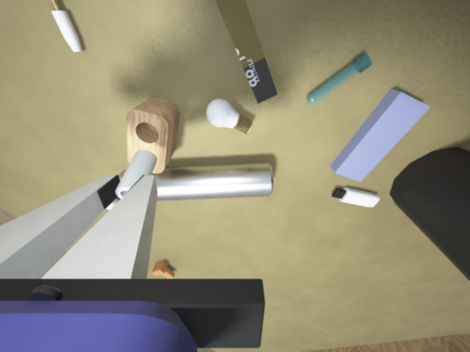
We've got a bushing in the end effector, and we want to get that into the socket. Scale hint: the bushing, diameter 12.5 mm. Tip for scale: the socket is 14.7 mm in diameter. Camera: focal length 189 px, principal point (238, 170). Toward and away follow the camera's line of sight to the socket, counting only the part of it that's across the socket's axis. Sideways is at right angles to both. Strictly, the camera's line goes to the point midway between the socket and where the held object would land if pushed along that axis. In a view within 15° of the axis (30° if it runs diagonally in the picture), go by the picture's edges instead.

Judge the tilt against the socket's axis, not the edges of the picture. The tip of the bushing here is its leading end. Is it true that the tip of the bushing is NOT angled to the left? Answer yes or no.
no
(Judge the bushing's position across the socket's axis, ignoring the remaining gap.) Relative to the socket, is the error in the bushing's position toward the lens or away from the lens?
Away from the lens
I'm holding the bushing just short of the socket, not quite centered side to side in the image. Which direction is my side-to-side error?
Rightward.
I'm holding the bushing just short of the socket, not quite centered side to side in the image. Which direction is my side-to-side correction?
Leftward.
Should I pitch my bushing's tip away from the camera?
Yes.
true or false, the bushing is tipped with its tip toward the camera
true
